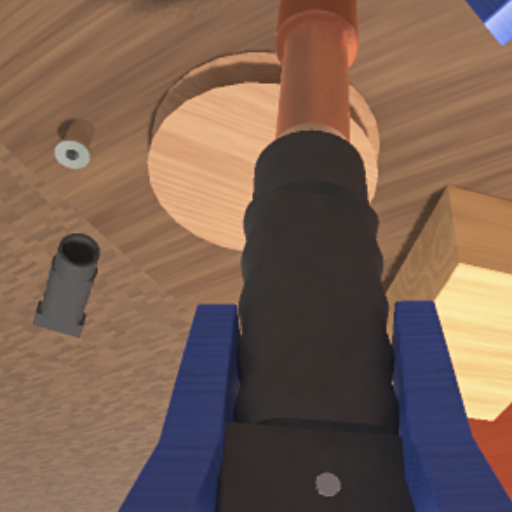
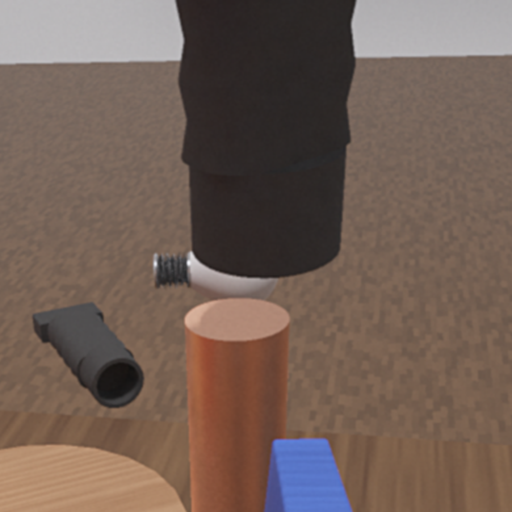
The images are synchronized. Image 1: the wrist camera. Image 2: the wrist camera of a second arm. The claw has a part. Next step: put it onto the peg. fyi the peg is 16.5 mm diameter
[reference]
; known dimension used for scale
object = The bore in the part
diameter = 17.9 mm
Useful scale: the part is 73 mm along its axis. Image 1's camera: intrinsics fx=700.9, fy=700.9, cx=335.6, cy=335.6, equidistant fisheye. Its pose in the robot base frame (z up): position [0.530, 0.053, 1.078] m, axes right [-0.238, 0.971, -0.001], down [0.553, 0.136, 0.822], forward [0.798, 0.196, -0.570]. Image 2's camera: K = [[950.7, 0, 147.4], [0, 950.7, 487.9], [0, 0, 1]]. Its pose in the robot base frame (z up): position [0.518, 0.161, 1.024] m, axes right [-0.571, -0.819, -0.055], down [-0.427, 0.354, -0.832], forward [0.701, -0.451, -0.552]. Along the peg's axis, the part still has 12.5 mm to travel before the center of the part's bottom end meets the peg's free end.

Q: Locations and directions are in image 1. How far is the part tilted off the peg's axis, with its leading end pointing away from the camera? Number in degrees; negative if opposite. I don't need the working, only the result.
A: 2
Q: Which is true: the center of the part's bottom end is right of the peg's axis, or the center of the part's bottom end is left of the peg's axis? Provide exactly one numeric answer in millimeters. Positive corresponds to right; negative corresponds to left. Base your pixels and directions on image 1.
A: 0
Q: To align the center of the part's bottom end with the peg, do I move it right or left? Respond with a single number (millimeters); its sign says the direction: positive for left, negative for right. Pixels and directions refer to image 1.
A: 0
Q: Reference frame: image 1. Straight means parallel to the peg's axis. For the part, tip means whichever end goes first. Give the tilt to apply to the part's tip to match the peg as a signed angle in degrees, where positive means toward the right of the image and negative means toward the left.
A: +2°
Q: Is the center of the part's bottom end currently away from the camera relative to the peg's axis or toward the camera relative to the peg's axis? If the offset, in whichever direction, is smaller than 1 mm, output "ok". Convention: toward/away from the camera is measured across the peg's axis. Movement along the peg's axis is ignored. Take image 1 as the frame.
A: toward
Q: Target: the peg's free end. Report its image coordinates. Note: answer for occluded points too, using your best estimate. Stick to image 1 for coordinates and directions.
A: (312, 152)
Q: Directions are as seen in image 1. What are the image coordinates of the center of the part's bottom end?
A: (309, 173)
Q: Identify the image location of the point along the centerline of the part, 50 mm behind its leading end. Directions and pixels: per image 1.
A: (316, 389)
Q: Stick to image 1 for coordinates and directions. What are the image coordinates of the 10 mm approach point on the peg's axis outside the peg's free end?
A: (310, 184)
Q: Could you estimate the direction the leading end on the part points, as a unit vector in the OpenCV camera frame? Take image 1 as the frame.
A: [-0.04, -0.80, 0.59]
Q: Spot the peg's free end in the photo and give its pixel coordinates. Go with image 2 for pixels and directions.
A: (236, 318)
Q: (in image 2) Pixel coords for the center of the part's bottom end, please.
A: (265, 248)
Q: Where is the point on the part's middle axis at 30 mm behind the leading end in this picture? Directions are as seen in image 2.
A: (268, 27)
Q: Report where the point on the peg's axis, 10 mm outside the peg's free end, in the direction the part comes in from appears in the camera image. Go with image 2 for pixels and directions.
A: (236, 257)
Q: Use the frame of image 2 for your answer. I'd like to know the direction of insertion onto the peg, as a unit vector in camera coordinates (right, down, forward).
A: [0.06, 0.83, 0.55]
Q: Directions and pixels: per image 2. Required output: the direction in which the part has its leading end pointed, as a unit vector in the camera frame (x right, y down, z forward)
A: [0.06, 0.80, 0.60]
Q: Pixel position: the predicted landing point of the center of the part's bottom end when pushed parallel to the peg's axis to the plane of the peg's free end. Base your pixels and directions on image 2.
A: (264, 326)
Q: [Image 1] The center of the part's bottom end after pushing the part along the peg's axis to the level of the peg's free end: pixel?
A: (311, 134)
